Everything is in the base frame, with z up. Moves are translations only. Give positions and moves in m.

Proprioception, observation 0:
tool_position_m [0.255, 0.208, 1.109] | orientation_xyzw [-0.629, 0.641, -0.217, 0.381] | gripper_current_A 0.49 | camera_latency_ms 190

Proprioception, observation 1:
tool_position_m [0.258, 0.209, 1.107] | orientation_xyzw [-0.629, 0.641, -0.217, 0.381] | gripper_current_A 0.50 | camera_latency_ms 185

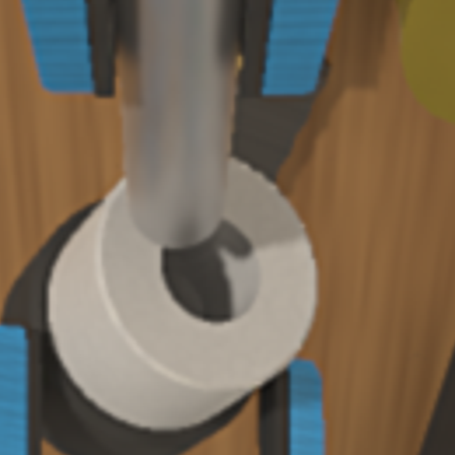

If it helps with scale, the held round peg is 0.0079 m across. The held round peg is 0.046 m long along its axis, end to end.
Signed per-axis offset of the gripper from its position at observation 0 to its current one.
[0.003, 0.001, -0.002]
